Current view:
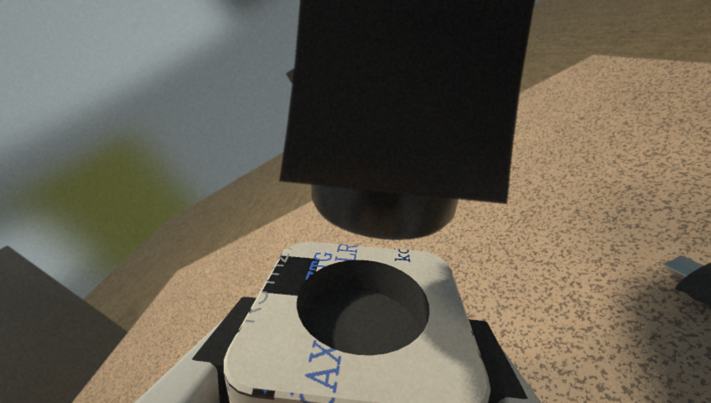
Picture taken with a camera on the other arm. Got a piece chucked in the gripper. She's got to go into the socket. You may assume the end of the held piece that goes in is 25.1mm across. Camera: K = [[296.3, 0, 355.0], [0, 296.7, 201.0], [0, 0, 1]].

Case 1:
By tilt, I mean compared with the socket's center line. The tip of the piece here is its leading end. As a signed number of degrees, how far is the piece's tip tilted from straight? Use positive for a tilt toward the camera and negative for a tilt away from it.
-3°
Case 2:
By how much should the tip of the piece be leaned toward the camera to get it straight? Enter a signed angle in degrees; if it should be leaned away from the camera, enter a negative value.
3°
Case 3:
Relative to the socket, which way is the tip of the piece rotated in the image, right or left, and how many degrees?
Left, 2 degrees
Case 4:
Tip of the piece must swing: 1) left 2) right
2
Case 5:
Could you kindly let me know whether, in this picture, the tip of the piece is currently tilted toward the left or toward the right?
The tip is tilted toward the left.
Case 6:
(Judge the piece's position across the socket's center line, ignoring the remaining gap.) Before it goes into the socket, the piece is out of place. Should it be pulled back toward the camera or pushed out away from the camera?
Pushed out
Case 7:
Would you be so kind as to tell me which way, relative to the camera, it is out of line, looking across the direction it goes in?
Toward the camera
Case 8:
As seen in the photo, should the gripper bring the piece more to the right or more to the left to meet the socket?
It should bring it more to the left.
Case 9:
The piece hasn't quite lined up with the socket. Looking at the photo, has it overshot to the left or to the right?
It has overshot to the right.
